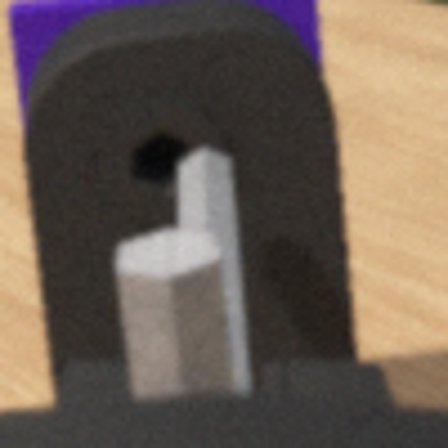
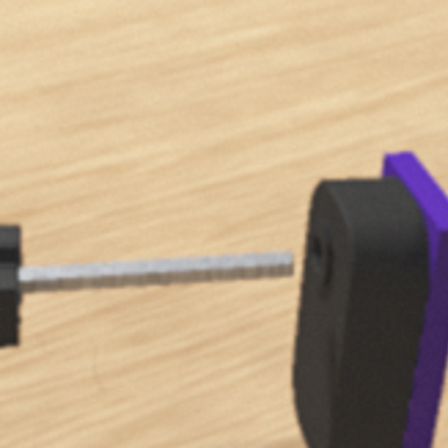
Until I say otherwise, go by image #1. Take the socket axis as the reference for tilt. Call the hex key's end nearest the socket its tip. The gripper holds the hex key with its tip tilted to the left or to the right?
The tip is tilted to the right.
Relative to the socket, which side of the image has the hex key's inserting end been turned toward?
Right
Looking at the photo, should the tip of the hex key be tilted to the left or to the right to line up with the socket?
To the left.
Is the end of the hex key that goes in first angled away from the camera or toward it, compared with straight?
toward
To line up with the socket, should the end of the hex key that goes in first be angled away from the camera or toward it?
away
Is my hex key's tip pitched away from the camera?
No.
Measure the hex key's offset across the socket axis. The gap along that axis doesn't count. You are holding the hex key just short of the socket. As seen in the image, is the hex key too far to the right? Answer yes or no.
Yes
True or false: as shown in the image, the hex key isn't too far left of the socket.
True
